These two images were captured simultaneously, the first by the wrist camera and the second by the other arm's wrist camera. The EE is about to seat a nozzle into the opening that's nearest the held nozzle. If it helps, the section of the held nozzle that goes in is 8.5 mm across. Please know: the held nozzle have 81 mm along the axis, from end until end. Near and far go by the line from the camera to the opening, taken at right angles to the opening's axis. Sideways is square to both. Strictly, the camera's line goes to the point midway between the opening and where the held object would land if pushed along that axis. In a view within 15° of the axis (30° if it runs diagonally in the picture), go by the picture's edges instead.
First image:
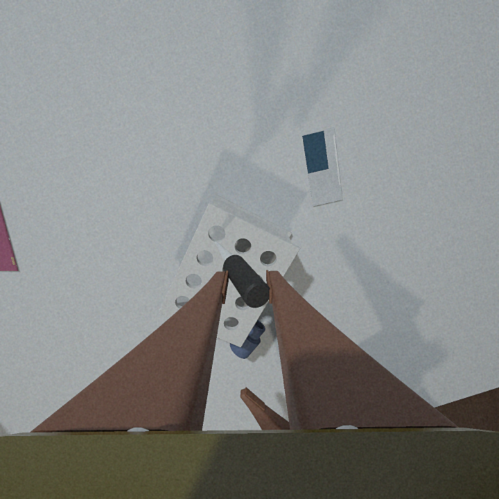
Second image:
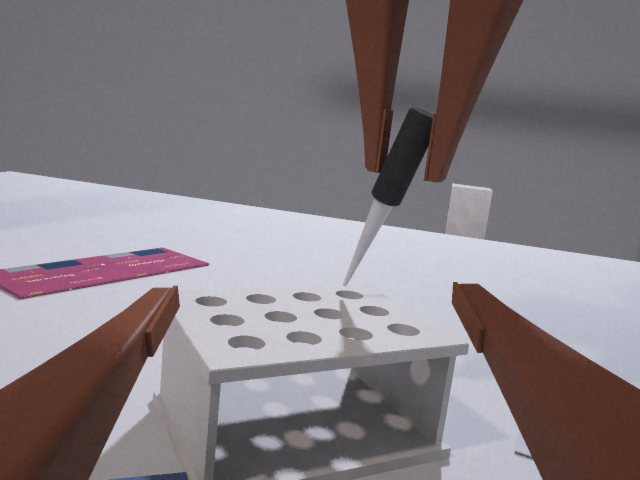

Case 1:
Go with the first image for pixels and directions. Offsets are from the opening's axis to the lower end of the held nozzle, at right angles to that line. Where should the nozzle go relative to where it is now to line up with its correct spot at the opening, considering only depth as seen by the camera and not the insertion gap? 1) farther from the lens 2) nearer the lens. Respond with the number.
2

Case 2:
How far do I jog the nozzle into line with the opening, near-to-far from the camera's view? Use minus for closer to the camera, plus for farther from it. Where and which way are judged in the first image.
-4.5 mm

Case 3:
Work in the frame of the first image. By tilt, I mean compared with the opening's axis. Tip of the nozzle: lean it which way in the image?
Right

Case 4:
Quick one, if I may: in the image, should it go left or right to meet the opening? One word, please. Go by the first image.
left
